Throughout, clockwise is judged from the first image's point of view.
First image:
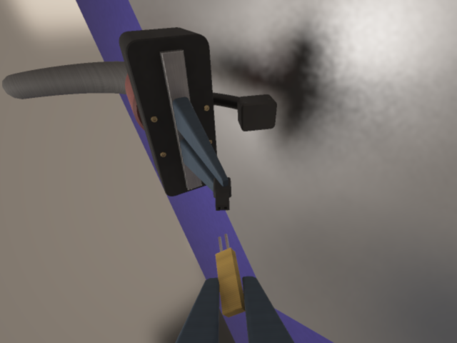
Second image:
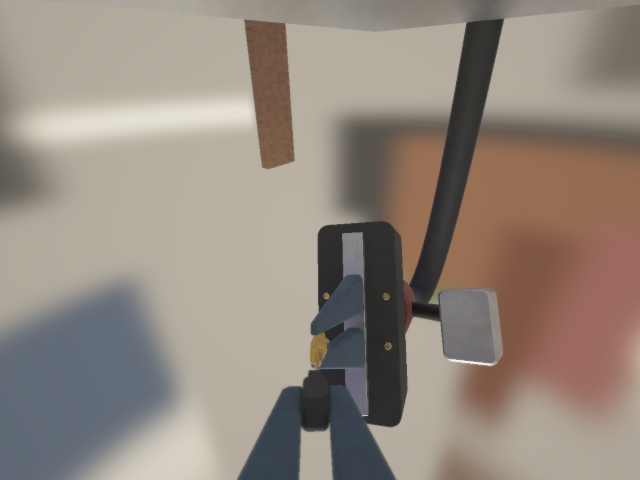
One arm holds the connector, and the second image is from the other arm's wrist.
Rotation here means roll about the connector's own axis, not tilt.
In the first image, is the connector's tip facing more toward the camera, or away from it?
away
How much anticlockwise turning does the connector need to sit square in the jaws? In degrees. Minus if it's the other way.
-26.0
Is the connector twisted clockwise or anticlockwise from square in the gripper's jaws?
anticlockwise
